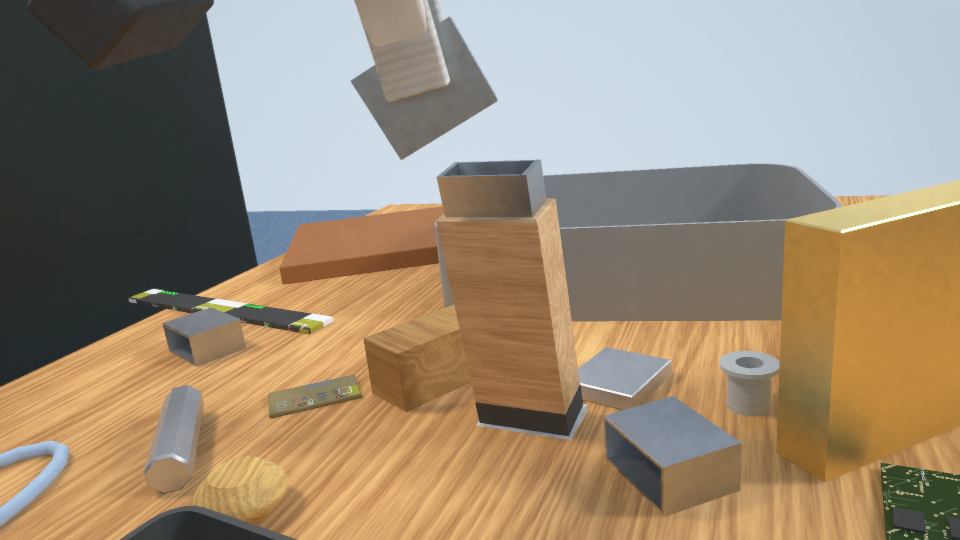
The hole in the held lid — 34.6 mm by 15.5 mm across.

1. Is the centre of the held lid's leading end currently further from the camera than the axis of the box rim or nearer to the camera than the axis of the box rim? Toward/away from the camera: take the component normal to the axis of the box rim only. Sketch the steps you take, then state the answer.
Leading end at [450, 127], box rim at [488, 168]
Gap along the axis ≈ 16.0 mm
Pushed straight on, it lands at [458, 171]
Its miss has a component of 2.0 px further from the camera
Scale that way ≈ 0.89 px/mm
Offset = 2.0 / 0.89 = 2.2 mm
=> Further

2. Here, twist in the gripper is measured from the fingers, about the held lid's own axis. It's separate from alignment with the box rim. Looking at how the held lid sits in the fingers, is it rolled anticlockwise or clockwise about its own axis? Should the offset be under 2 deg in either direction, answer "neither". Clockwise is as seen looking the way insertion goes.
Anticlockwise

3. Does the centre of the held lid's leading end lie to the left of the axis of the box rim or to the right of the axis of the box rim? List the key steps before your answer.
Leading end at [450, 127], box rim at [488, 168]
Gap along the axis ≈ 16.0 mm
Pushed straight on, it lands at [458, 171]
Its miss has a component of 29.8 px to the left
Scale that way ≈ 2.86 px/mm
Offset = 29.8 / 2.86 = 10.4 mm
=> Left

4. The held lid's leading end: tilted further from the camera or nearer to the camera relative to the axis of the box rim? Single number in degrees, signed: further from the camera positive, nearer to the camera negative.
-8

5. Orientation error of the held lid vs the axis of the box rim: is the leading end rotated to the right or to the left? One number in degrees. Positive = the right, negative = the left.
21

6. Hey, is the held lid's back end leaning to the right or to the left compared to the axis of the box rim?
Left

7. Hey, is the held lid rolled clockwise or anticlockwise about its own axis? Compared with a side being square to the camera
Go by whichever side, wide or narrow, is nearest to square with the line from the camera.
Clockwise

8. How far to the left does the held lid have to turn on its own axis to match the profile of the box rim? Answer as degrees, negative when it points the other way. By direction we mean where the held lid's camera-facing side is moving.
27

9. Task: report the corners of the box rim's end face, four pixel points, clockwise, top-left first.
[436, 176], [454, 162], [541, 159], [526, 175]

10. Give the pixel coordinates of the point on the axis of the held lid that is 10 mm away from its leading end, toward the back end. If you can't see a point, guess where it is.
[434, 101]

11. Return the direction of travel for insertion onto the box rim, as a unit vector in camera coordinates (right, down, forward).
[0.17, 0.88, 0.45]

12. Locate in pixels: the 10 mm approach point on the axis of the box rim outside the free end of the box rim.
[483, 140]

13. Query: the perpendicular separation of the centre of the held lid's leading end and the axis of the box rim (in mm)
10.7 mm
